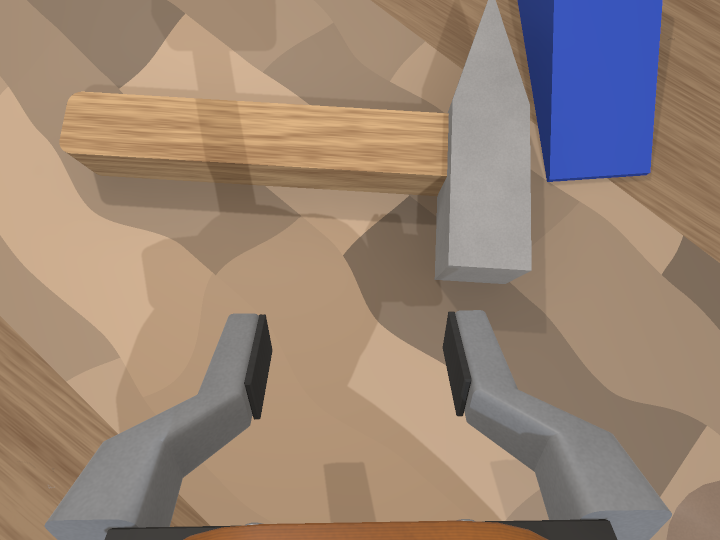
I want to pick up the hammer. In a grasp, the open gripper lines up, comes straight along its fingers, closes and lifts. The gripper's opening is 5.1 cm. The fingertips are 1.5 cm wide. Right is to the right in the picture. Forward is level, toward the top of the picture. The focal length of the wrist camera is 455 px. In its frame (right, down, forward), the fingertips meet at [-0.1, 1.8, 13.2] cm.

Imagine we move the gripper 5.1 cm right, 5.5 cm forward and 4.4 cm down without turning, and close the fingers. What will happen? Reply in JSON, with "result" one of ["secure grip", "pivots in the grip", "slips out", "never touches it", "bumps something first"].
{"result": "secure grip"}
